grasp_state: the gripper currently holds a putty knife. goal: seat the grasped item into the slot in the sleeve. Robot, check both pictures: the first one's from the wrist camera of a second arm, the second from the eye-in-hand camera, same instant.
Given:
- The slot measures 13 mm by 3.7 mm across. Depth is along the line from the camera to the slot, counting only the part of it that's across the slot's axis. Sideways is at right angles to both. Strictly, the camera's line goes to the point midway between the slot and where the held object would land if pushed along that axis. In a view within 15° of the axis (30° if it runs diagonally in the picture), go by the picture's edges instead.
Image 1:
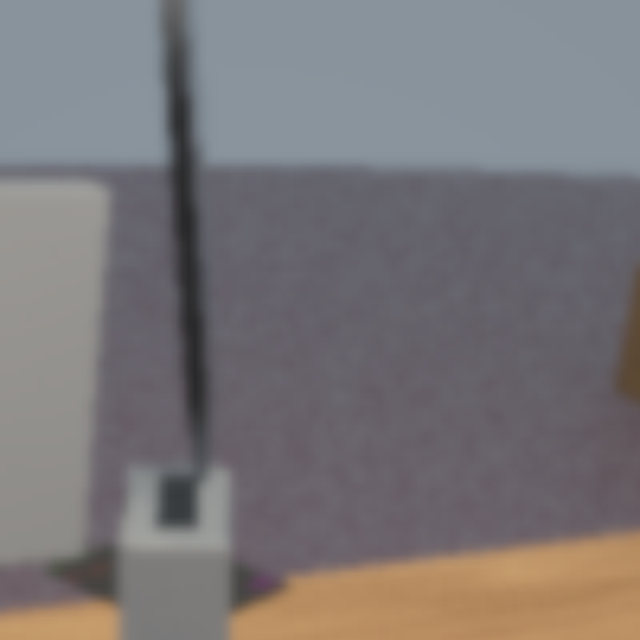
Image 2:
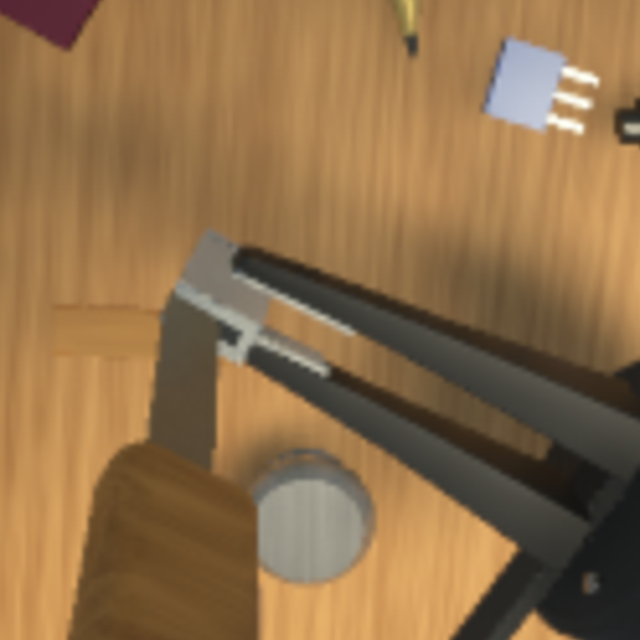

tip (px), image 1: (205, 454)
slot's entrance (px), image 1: (177, 501)
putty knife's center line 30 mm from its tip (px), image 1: (185, 129)
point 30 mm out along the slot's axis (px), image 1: (184, 157)
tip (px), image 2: (192, 306)
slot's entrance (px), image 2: (209, 323)
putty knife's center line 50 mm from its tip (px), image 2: (181, 436)
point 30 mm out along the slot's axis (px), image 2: (190, 374)
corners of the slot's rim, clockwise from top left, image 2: (185, 299), (243, 332), (234, 347), (176, 315)
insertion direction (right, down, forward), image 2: [0.09, -0.45, 0.89]
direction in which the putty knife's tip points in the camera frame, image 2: [0.00, -0.56, 0.83]
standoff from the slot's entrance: 2.7 mm
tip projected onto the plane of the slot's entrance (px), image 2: (194, 302)
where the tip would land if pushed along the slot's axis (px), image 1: (205, 483)
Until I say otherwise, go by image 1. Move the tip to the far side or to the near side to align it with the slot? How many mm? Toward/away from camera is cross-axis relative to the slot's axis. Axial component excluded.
near side, 4.6 mm
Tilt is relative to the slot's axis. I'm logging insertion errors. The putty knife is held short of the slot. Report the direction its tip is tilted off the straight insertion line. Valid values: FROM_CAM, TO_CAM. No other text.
FROM_CAM
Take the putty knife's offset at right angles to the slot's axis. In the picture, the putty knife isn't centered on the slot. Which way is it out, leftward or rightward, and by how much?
Rightward, 2.3 mm
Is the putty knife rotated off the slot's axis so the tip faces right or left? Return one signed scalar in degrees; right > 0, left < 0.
+4
